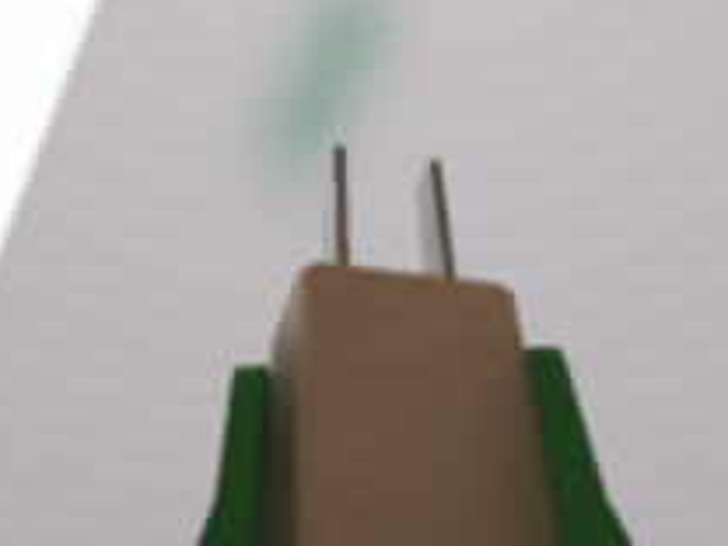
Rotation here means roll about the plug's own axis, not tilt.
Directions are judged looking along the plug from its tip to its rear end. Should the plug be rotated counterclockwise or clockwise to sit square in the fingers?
Clockwise

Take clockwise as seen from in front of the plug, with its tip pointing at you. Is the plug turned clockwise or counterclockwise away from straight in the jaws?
Counterclockwise
